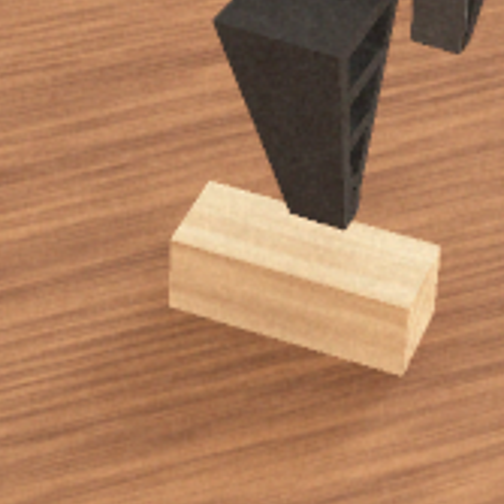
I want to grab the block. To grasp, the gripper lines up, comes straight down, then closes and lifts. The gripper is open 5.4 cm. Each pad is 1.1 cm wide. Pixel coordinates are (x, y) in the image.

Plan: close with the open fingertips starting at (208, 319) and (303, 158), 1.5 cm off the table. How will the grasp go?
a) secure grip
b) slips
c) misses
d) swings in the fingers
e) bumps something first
a
